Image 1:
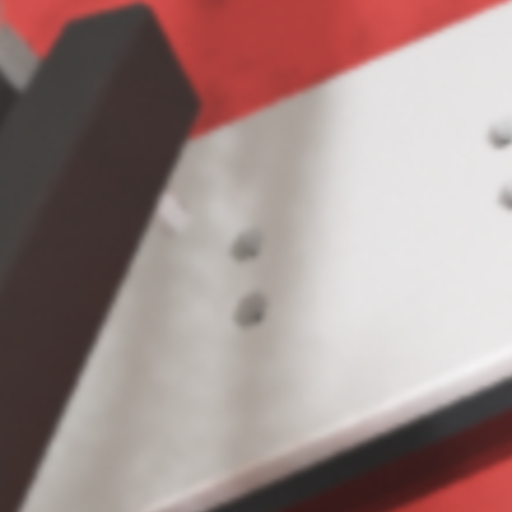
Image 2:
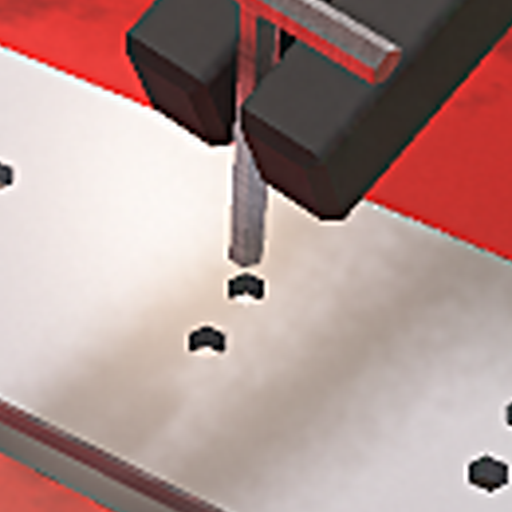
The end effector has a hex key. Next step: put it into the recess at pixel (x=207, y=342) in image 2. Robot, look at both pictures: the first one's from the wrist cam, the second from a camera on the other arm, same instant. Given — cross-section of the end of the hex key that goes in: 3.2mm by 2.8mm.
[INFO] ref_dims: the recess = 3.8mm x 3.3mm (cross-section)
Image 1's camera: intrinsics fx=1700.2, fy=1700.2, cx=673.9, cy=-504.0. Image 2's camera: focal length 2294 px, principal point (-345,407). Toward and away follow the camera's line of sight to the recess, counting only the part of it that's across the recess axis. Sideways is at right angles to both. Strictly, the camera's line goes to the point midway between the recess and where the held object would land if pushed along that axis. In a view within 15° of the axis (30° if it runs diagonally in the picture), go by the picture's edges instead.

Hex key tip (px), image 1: (176,223)
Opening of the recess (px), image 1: (247,244)
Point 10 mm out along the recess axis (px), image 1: (198,192)
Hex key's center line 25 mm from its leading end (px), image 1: (33,74)
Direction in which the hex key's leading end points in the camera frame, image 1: [0.31, 0.75, 0.58]
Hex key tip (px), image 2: (246,255)
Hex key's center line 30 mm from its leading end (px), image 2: (259,22)
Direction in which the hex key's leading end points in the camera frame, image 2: [0.18, 0.54, 0.82]
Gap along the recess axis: 11 mm
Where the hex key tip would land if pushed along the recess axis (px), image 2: (242,327)
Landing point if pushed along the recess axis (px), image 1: (230,279)

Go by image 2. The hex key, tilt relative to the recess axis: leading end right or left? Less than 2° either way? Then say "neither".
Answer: neither

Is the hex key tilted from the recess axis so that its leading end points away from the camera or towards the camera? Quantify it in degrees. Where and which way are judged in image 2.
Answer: 0°

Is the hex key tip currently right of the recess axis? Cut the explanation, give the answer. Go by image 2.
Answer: Yes

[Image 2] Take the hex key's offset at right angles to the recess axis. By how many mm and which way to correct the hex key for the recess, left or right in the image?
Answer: 3 mm left

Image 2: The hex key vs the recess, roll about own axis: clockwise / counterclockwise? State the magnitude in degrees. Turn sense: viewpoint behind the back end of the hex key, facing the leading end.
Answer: Unclear from this view: probably between 40° clockwise and 7° clockwise. A closer look or another angle would help.

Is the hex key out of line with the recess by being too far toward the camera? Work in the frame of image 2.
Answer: No

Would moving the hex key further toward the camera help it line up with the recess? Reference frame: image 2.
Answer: Yes
